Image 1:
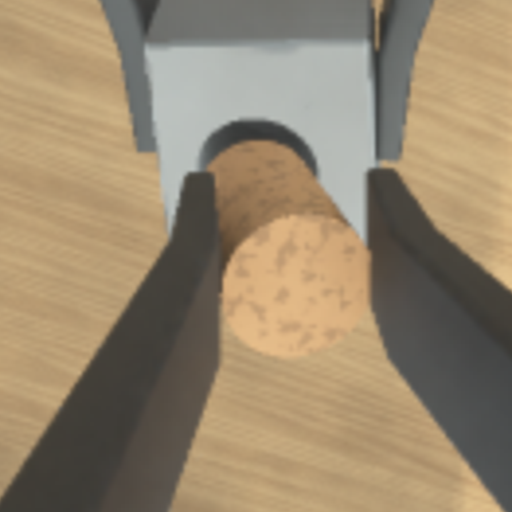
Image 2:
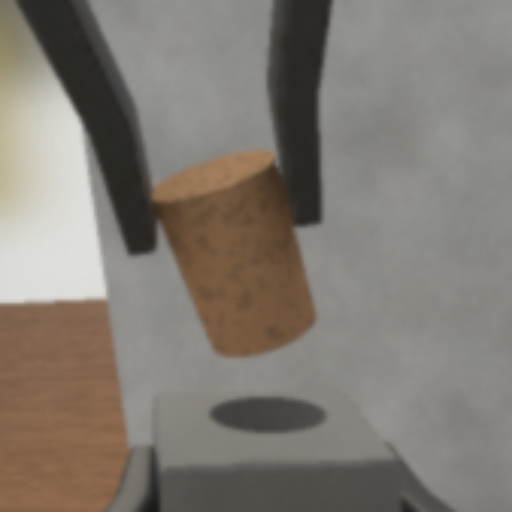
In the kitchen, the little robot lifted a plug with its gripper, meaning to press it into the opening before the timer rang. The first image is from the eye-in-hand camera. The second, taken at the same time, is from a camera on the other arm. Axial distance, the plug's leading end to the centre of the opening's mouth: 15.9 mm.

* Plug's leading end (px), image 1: (254, 195)
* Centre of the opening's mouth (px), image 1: (257, 171)
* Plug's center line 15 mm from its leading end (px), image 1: (277, 242)
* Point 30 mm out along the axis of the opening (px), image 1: (235, 291)
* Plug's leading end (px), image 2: (263, 330)
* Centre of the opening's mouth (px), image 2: (268, 413)
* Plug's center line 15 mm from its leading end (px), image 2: (235, 246)
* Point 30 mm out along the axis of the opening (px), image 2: (269, 238)
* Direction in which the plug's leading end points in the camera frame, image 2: [0.31, 0.91, 0.26]
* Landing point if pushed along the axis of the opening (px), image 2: (263, 426)
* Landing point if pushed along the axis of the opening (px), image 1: (264, 137)

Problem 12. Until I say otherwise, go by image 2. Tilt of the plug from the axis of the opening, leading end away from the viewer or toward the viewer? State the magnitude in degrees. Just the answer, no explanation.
Away, 11 degrees

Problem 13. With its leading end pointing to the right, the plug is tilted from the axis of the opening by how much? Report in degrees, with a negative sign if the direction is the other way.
17

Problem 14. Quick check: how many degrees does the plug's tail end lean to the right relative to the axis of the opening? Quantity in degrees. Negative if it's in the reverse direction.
-17

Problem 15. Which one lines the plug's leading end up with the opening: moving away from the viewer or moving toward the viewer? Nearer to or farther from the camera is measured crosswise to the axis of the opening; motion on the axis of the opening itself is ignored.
Away

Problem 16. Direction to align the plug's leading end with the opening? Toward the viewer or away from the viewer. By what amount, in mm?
Away, 7 mm
